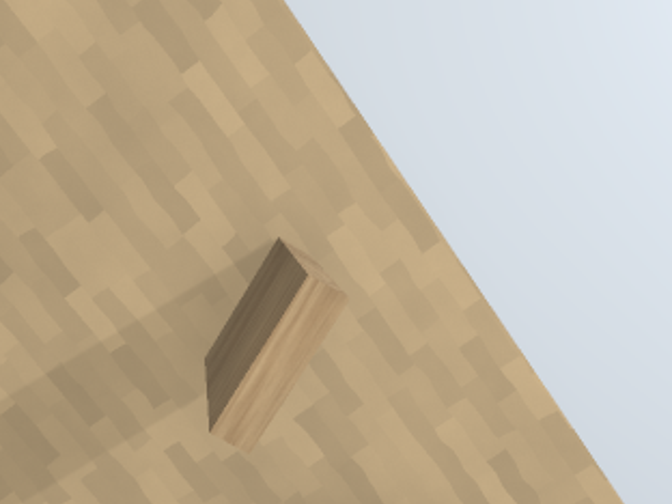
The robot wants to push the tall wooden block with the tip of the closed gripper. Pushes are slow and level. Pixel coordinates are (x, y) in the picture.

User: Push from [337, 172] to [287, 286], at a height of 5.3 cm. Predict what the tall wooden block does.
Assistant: It slides along with almost no turn.
